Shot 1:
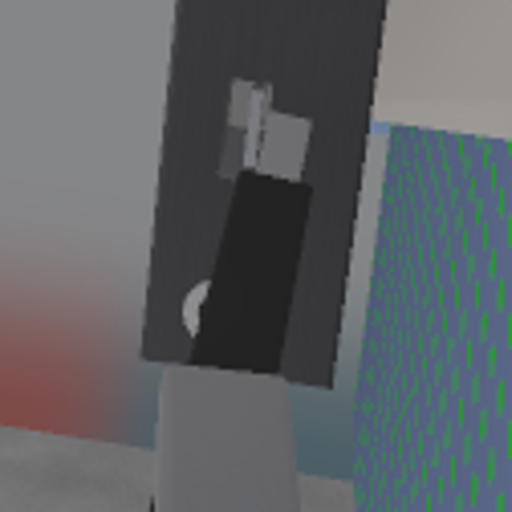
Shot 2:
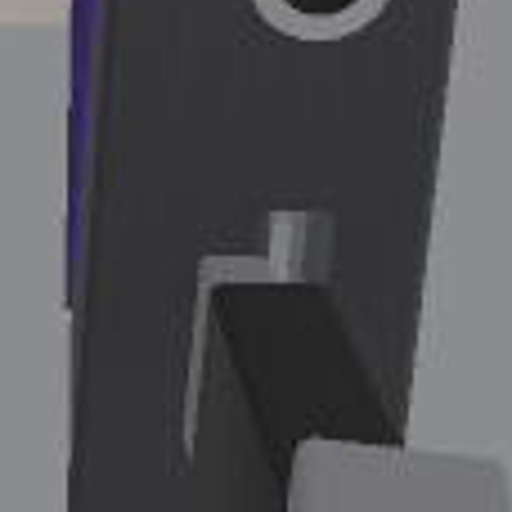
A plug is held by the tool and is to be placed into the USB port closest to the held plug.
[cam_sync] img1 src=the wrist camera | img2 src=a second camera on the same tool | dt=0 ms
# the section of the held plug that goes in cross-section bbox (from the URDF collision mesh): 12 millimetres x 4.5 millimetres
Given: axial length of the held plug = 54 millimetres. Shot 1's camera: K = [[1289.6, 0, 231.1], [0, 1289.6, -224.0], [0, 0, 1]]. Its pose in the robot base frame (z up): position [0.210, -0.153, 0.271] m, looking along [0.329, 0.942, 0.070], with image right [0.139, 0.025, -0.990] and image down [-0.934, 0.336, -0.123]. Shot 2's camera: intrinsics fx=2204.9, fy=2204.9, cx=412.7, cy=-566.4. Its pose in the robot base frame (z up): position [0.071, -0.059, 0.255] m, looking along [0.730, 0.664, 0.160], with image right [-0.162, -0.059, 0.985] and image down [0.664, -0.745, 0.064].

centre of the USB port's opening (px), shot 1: [245, 131]
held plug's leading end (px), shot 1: [284, 155]
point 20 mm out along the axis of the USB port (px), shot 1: [227, 233]
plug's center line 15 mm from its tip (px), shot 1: [260, 262]
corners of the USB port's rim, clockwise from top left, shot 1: [228, 78], [273, 84], [261, 184], [217, 177]
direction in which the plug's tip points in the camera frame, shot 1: [0.19, -0.45, 0.87]
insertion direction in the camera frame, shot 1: [0.10, -0.23, 0.97]
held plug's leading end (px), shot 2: [225, 346]
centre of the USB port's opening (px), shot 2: [290, 292]
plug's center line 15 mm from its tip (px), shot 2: [262, 454]
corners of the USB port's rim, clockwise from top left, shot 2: [261, 211], [335, 212], [318, 371], [245, 371]
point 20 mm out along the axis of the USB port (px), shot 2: [318, 503]
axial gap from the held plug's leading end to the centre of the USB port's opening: 5 mm
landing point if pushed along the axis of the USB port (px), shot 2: [221, 299]
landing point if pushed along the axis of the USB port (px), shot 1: [286, 133]
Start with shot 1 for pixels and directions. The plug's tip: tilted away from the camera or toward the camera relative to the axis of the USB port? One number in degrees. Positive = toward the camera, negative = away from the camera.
+14
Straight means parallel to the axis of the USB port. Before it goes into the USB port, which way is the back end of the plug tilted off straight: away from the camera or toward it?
The back end is tilted 14° away from the camera.
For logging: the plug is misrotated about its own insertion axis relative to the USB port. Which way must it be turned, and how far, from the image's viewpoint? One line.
counterclockwise 3 degrees
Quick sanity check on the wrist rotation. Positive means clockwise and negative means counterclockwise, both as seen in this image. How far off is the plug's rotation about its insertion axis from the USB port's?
3°
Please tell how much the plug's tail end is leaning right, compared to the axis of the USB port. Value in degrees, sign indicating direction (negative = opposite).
-4
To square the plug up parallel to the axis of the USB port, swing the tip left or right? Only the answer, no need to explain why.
left
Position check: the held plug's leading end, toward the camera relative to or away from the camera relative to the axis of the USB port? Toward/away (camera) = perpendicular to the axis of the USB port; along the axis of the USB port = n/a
toward
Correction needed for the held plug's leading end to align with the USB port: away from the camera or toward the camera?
away
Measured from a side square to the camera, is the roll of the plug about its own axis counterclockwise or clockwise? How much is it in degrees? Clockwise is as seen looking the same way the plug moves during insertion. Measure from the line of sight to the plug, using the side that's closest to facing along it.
2° counterclockwise
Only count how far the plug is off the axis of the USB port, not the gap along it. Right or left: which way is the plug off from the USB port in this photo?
It's off to the right.
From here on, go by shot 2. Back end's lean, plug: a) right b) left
a
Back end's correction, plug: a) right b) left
b
